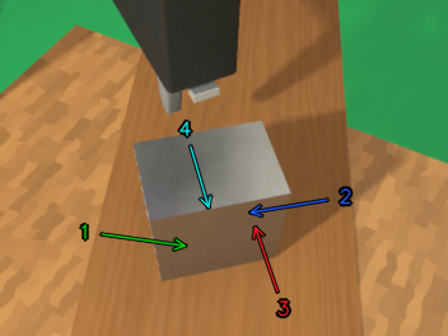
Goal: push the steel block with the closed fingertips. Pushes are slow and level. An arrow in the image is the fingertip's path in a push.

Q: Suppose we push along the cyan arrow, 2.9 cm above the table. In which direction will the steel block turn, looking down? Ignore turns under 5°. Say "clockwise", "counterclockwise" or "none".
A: none
